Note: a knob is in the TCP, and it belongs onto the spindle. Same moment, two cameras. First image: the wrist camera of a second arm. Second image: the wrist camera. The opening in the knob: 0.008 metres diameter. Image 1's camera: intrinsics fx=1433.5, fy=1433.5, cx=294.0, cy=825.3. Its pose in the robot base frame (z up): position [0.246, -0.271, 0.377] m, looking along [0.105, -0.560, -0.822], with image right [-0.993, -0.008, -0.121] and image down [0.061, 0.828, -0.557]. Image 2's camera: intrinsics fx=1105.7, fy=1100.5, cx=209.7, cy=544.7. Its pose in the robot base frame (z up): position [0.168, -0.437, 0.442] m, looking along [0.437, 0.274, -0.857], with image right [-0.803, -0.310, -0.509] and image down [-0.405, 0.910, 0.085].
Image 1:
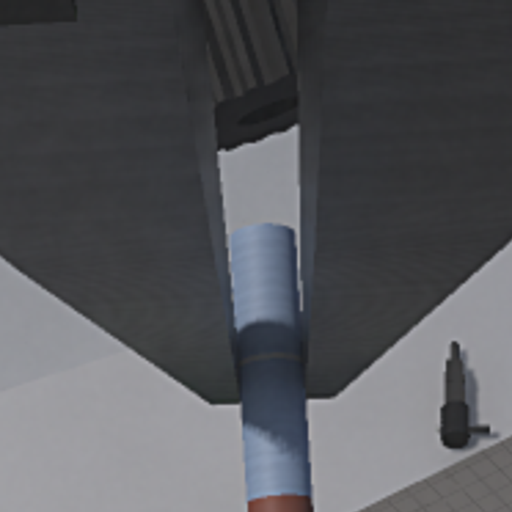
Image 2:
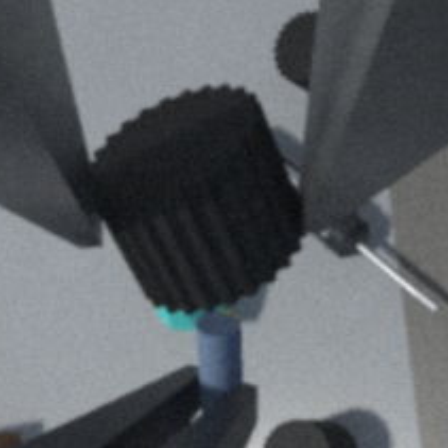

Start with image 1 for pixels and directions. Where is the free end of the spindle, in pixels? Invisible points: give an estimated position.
[262, 236]
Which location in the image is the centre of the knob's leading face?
[270, 111]
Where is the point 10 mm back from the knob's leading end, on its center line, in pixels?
[241, 20]
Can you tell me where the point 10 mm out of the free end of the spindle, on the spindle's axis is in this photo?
[257, 149]
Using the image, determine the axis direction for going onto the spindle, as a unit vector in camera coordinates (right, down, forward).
[0.06, 1.00, 0.03]
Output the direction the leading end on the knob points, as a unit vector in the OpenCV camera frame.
[0.32, 0.92, 0.24]
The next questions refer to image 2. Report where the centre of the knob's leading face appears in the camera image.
[223, 253]
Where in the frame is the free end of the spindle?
[218, 323]
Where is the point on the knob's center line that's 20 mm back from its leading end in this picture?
[171, 146]
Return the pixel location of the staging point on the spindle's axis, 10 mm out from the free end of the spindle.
[215, 271]
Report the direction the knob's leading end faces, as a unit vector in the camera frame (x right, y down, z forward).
[0.38, 0.60, 0.71]
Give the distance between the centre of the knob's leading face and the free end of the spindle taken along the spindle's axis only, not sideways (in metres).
0.0140 m
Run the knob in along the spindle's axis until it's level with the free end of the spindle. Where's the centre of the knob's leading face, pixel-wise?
[226, 327]
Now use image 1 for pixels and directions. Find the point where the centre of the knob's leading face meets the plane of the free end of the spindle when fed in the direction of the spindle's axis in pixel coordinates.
[278, 234]
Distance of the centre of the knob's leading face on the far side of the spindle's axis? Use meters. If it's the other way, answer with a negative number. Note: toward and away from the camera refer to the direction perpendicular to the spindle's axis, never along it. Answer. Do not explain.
-0.0004
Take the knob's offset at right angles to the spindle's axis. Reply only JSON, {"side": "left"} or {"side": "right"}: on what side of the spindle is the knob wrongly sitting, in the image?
{"side": "right"}
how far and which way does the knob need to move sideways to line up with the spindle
1.8 mm left
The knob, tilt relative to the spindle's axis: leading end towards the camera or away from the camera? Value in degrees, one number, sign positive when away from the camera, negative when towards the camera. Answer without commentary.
+13.0
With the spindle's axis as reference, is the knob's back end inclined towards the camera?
Yes
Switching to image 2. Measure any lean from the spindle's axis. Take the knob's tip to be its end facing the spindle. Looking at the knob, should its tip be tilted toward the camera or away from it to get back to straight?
toward
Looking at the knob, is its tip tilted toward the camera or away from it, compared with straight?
away
